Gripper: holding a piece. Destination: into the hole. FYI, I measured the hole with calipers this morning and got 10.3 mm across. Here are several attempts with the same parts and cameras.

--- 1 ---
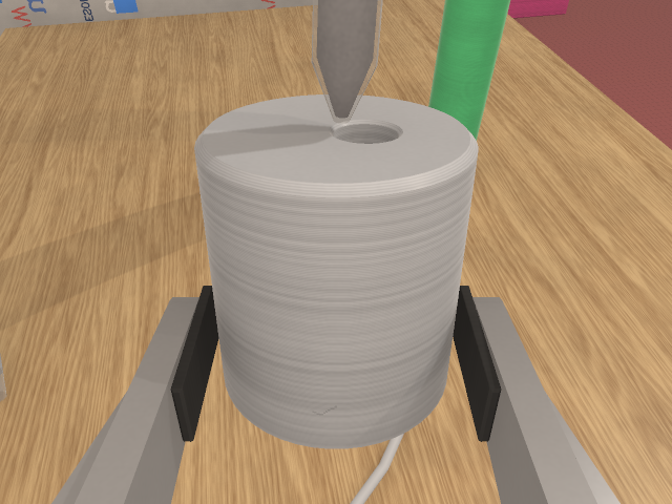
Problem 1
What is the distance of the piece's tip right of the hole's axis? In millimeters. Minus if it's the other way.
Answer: -3.8
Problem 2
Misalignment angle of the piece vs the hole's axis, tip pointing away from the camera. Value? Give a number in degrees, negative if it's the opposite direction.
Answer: 2

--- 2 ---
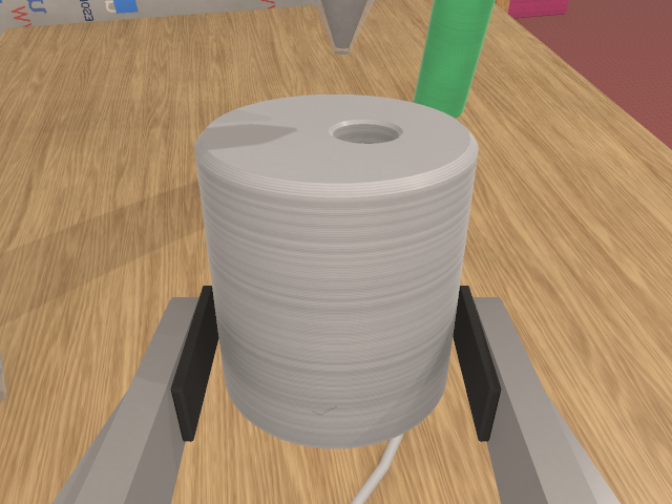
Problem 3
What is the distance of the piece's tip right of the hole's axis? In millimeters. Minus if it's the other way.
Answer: -3.9
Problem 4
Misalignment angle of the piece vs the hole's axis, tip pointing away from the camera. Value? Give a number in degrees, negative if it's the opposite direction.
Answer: 0

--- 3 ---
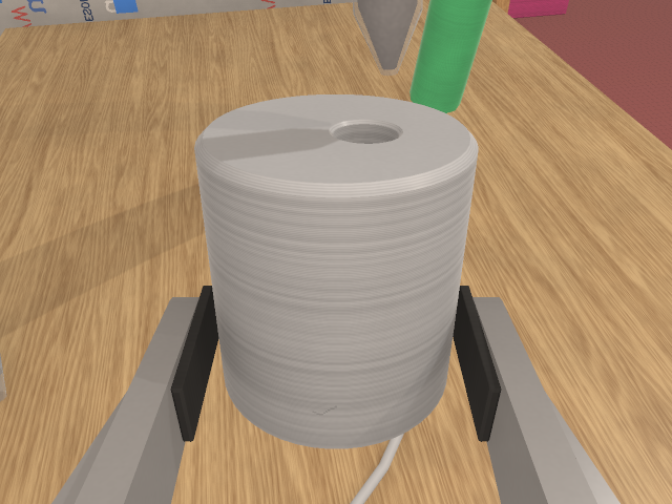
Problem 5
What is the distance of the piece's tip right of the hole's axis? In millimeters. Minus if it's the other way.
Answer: 3.2
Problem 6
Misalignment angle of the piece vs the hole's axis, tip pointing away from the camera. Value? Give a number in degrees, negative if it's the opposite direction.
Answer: 4

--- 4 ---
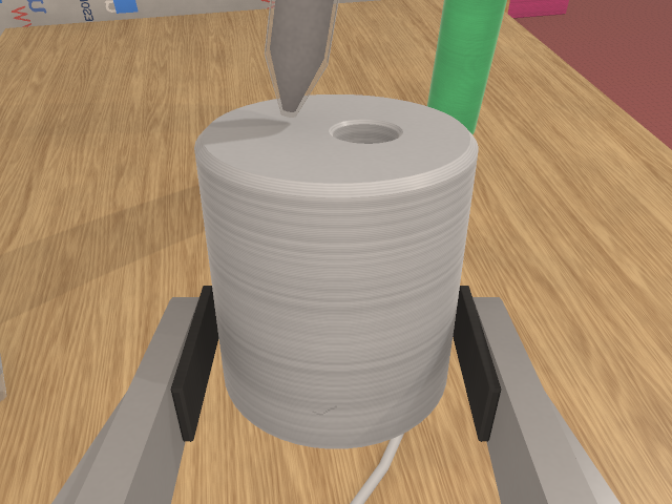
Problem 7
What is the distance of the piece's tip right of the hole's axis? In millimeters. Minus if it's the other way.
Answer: -12.1
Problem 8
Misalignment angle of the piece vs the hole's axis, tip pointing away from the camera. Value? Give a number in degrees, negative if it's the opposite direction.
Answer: 0

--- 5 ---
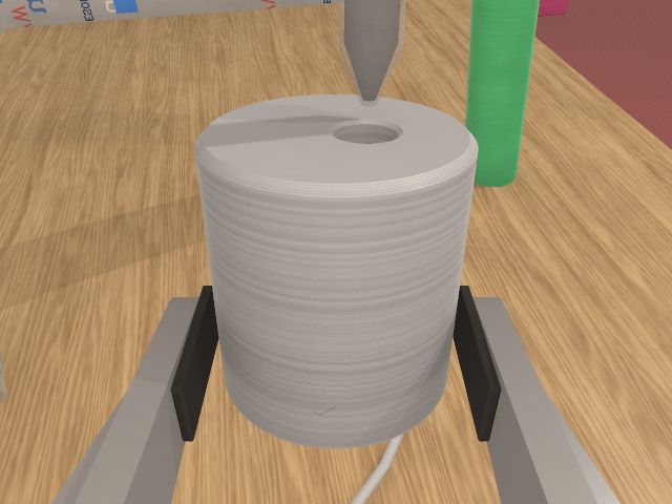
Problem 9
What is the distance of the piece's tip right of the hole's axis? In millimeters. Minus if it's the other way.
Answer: 0.4
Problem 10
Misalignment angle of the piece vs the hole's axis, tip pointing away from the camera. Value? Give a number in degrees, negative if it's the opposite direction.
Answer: 0

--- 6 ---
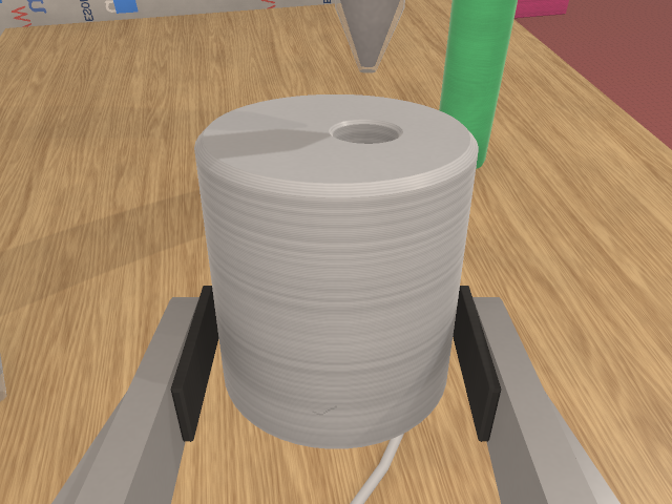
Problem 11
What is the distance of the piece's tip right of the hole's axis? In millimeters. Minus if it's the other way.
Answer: 0.0
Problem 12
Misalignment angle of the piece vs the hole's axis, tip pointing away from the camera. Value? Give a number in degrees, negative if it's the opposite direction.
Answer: 0

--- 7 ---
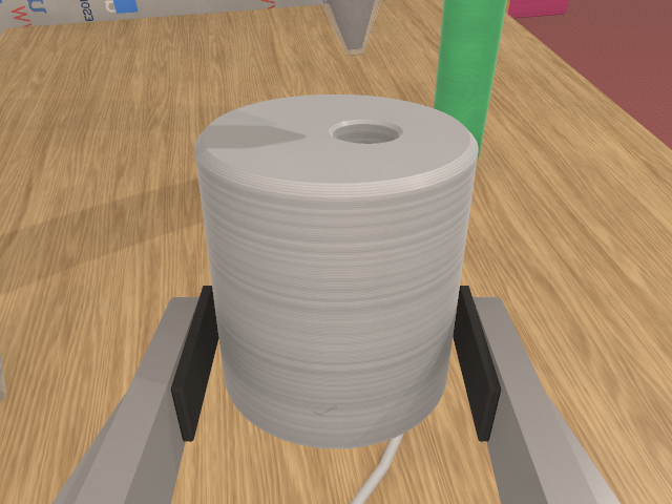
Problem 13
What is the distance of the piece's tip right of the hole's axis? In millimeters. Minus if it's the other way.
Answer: -1.9
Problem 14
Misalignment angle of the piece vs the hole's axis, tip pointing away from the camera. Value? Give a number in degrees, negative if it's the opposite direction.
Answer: -14

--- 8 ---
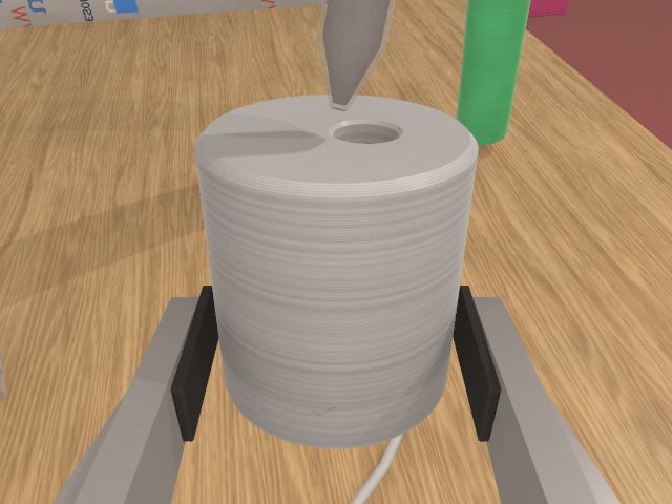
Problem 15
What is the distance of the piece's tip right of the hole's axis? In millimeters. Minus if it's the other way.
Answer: -4.1
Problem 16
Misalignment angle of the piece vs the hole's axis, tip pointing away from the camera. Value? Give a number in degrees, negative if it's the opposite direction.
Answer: -9
